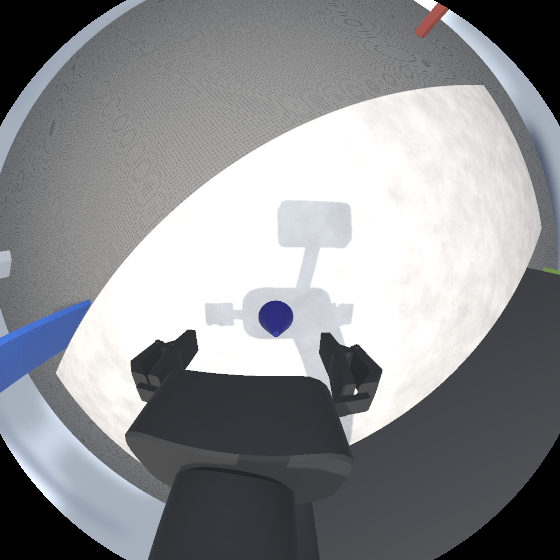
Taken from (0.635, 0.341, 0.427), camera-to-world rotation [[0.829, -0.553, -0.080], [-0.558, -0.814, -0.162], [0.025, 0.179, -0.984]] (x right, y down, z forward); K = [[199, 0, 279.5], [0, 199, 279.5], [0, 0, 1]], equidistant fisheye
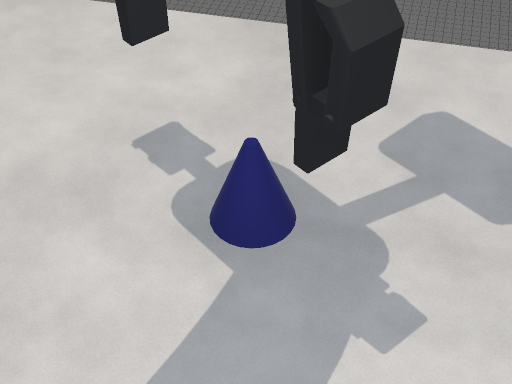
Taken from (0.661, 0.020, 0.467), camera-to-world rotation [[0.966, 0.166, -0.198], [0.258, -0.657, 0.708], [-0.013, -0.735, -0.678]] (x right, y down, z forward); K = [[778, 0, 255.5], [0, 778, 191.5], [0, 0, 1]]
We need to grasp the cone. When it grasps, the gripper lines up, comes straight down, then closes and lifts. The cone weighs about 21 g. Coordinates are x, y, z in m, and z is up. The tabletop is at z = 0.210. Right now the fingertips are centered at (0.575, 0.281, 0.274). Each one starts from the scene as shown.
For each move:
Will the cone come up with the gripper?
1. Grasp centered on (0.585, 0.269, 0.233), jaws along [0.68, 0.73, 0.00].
Yes.
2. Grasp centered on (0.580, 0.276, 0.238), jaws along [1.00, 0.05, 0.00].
Yes.
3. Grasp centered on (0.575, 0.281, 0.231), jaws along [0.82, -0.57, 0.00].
Yes.
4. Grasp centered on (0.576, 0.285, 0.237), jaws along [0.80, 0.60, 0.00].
No.
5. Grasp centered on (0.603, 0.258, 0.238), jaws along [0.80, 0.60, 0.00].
No.
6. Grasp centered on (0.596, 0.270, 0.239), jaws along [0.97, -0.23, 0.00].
Yes.
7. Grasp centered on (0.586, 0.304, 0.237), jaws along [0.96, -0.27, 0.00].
No.
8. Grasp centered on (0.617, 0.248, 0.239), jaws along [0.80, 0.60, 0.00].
No.
